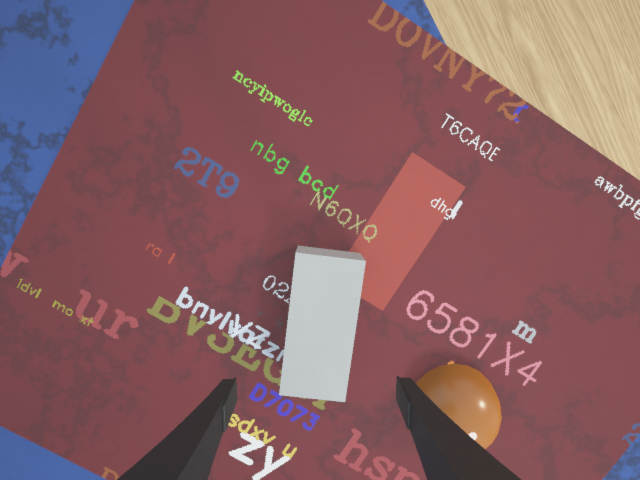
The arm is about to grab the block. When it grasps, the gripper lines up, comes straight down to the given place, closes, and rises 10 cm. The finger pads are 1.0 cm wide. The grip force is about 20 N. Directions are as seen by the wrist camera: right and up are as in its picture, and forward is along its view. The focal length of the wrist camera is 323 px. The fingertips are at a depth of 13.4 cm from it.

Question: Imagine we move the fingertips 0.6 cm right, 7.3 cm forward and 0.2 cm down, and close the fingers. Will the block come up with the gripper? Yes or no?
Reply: Yes

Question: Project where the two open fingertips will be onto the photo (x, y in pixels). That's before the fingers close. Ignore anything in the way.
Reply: [274, 339] and [377, 338]

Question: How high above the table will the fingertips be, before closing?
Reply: 0.8 cm
